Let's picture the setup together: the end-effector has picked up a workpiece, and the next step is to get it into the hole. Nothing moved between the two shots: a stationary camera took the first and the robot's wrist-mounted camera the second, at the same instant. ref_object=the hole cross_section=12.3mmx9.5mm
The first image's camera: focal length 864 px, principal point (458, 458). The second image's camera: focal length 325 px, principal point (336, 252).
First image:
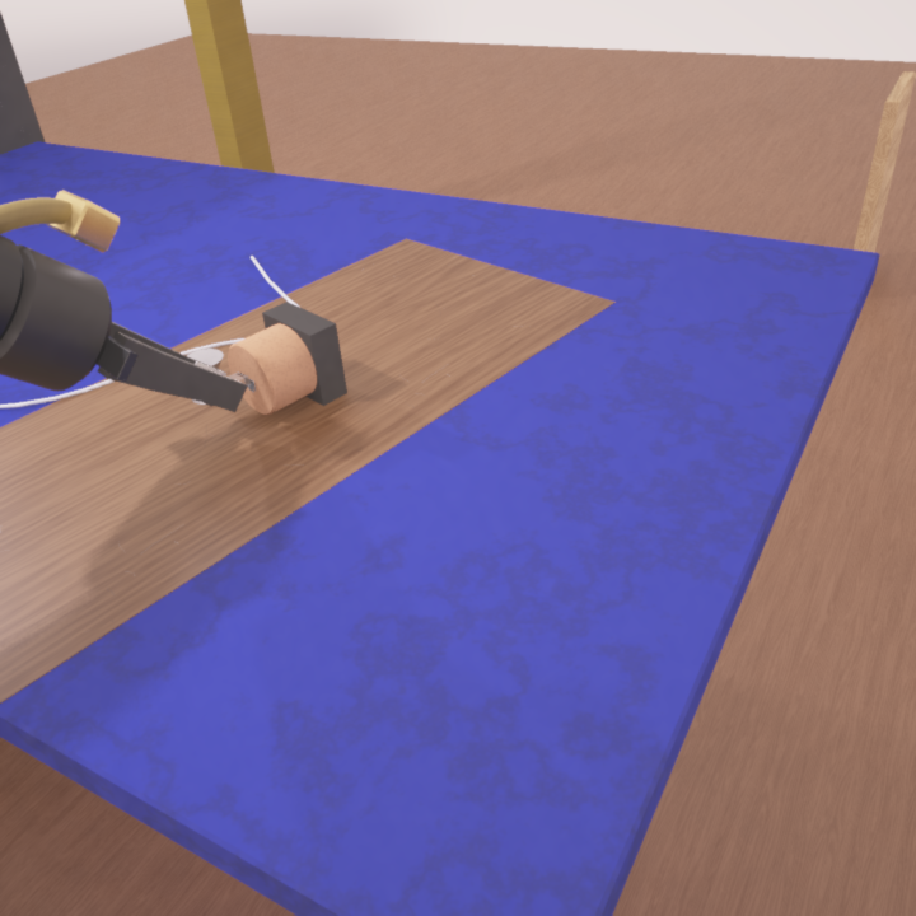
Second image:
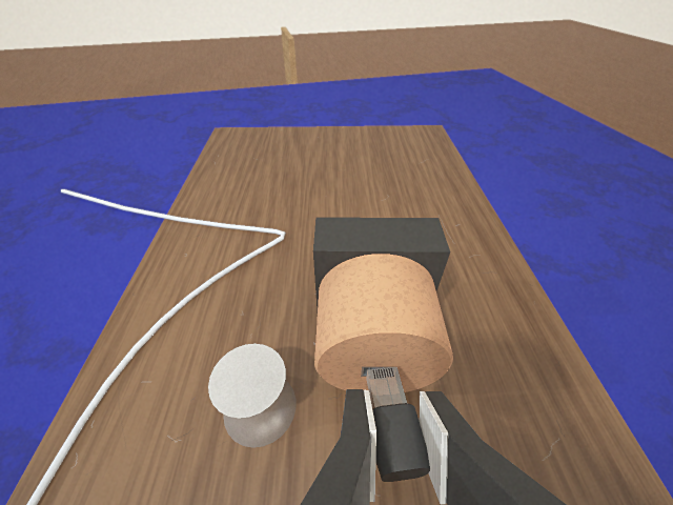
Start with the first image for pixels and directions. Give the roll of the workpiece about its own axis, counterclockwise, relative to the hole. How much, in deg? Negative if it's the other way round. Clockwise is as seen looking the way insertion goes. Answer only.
0
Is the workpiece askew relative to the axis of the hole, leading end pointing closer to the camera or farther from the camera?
farther
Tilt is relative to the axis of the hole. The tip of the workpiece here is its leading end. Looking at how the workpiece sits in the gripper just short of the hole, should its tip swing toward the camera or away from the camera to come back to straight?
Its tip should swing 8° toward the camera.
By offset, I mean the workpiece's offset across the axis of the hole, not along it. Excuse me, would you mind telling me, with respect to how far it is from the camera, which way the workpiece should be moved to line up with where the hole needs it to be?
Farther from the camera
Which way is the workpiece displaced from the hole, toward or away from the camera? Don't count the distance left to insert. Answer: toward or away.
toward
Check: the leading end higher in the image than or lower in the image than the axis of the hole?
higher
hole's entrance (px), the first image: (249, 383)
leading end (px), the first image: (244, 377)
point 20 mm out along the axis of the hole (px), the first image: (226, 395)
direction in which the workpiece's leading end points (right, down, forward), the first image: [0.60, -0.46, 0.65]
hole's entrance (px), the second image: (378, 371)
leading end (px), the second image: (381, 372)
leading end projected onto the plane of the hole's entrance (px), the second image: (380, 364)
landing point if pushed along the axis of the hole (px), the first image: (248, 376)
